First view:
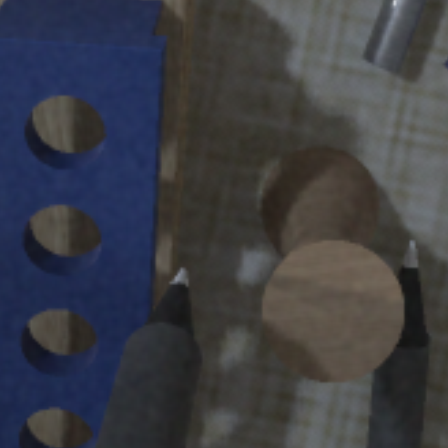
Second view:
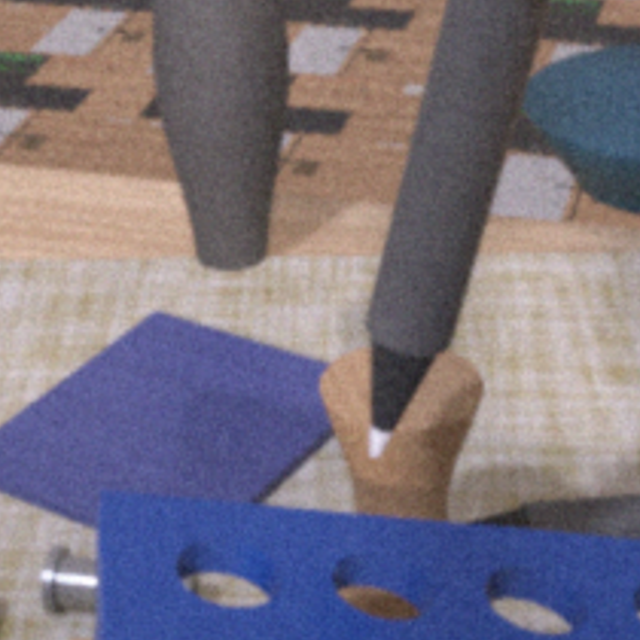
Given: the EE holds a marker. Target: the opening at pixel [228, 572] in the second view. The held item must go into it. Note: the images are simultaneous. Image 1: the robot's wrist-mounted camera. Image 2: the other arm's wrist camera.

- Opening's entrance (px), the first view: (65, 133)
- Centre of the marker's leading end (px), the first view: (183, 272)
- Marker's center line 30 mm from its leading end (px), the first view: (154, 392)
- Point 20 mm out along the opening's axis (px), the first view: (39, 193)
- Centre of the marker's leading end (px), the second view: (374, 455)
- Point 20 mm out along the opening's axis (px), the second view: (253, 452)
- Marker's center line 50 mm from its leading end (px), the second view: (456, 156)
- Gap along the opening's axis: 6.1 mm
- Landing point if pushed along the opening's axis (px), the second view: (366, 488)
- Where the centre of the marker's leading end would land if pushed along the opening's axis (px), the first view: (186, 251)

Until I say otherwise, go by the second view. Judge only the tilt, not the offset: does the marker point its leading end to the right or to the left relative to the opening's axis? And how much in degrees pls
Left, 1 degree

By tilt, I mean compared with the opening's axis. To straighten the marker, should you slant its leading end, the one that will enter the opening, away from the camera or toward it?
toward

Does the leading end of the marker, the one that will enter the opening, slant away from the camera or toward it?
away

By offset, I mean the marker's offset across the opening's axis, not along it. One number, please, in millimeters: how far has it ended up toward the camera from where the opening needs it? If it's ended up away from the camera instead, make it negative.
-27.8 mm

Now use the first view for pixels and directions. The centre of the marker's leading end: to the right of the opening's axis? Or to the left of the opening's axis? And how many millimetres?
Right, 27.2 mm

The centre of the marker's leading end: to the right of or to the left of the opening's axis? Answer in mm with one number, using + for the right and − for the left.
+27.2
